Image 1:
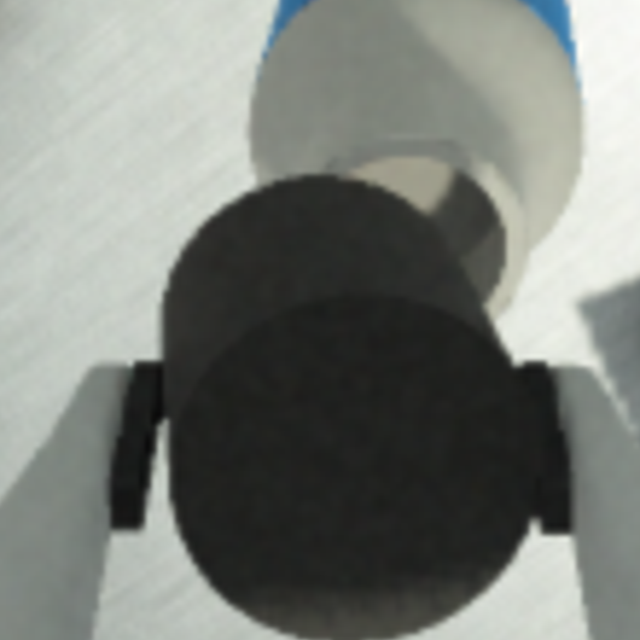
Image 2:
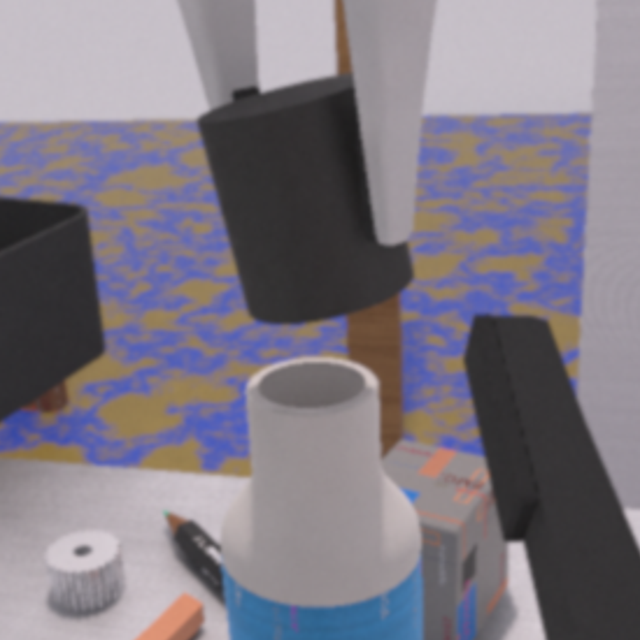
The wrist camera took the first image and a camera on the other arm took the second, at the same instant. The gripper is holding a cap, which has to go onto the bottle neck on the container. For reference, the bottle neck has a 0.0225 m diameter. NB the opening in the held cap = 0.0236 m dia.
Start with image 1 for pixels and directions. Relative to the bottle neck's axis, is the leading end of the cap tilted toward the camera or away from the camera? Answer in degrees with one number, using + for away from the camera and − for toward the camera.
7
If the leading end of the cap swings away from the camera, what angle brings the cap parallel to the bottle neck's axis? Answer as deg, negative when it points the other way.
-7
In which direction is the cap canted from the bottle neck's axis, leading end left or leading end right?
Left
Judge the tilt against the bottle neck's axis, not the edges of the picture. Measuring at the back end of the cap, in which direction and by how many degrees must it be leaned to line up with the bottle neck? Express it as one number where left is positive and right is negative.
+9°
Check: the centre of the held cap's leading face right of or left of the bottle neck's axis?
Left
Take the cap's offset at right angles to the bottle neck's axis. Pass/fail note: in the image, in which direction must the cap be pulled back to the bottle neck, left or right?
Right
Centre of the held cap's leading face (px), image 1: (316, 325)
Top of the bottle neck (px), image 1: (408, 248)
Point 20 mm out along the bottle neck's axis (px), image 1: (401, 342)
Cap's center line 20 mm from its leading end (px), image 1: (340, 413)
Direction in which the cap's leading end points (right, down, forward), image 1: [-0.09, -0.26, 0.96]
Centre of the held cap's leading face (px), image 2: (330, 292)
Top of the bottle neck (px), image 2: (311, 383)
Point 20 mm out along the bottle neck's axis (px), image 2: (305, 273)
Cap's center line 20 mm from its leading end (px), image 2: (301, 171)
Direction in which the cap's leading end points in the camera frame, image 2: [0.25, 0.92, 0.31]
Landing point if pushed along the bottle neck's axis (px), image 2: (335, 399)
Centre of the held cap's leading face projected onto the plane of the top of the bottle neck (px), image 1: (329, 238)
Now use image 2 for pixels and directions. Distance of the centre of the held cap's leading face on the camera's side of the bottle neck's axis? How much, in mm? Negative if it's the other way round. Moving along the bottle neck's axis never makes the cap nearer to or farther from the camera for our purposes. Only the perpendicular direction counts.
6.3
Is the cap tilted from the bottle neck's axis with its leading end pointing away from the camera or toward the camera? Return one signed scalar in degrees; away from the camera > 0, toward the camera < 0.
-4
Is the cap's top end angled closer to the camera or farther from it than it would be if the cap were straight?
It's angled farther from the camera.
